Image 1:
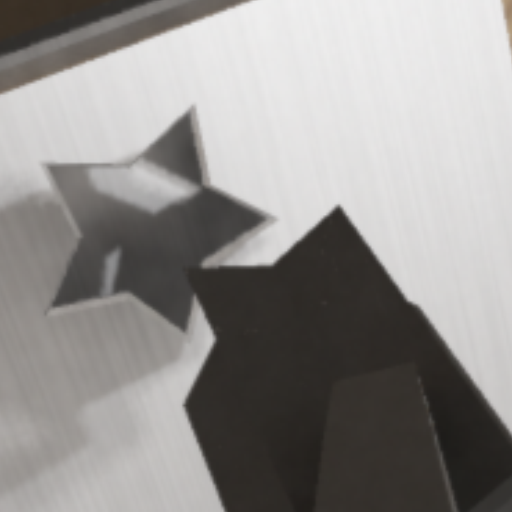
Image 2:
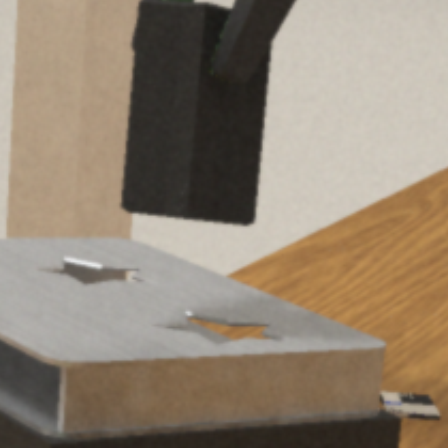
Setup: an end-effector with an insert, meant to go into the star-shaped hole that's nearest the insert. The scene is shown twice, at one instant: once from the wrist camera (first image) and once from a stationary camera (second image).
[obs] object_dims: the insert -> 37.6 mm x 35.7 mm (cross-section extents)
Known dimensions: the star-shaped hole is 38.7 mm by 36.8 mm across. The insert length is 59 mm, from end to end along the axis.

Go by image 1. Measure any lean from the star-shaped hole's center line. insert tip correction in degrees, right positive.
-3

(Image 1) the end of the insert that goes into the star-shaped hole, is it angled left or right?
right

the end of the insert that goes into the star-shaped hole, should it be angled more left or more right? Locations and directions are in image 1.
left

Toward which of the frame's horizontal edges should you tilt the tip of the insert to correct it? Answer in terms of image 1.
Toward the bottom edge

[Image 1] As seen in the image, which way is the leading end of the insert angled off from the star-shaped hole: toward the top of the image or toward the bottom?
top

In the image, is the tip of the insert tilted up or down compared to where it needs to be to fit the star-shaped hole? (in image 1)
up

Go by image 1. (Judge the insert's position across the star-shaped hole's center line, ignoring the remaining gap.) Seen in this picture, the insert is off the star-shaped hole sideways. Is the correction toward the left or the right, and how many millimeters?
Toward the left, 11.8 mm

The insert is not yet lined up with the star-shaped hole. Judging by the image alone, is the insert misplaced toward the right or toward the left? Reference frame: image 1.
Toward the right

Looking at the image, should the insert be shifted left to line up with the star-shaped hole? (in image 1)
Yes

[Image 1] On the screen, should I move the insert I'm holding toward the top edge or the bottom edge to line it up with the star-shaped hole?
top

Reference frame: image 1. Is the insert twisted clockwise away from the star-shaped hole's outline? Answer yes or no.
No

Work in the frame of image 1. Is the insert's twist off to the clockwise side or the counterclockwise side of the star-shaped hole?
counterclockwise

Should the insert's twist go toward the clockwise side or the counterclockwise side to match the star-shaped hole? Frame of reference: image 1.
clockwise
